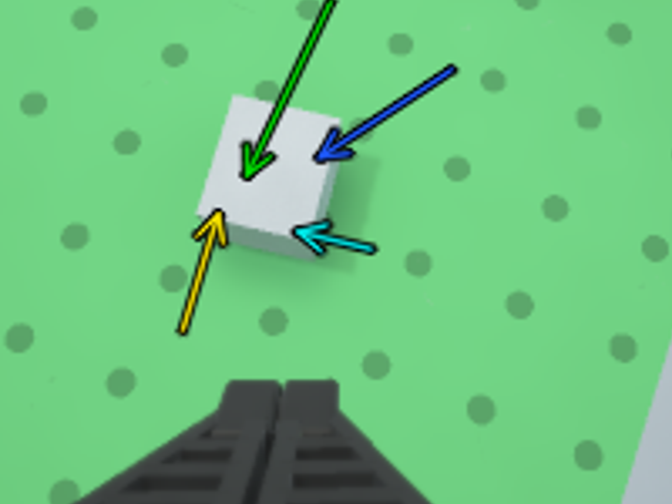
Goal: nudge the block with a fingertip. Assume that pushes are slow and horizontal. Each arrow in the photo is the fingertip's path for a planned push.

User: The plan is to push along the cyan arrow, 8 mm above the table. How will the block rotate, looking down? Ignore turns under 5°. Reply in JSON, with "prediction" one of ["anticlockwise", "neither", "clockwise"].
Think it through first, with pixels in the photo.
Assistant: The push goes from (371, 249) to (298, 232).
In the photo, it goes mostly left.
The center of mass is at (274, 180). Projected to the push's height, it's at (276, 186).
The push's line passes below the center of mass.
Pushing left, below the center of mass, turns it clockwise.
Answer: {"prediction": "clockwise"}
